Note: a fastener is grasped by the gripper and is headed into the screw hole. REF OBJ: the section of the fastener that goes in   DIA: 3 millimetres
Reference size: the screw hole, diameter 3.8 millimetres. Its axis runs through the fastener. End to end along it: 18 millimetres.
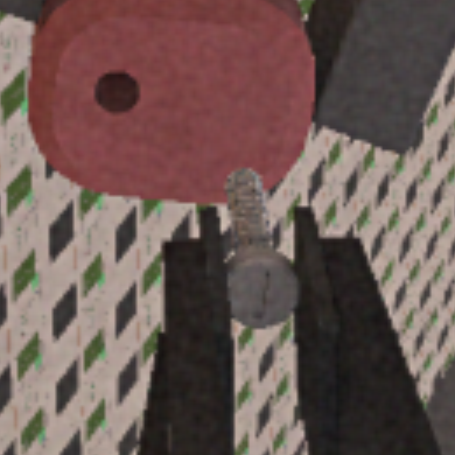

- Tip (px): (243, 184)
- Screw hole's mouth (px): (117, 92)
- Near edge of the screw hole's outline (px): (114, 71)
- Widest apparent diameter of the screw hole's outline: 46 px
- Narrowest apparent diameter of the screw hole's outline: 43 px
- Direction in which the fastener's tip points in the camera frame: [0.04, -0.26, 0.96]
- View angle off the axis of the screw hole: 23°
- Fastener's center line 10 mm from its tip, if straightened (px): (253, 241)
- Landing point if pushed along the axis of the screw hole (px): (239, 161)

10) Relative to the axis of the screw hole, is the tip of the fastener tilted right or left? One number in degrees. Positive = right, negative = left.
0

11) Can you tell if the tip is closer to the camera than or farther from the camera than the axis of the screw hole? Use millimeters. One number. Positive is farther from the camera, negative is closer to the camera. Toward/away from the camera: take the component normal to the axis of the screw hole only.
7.1

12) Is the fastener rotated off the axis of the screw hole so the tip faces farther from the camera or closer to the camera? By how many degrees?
0°
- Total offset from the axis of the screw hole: 11.9 mm
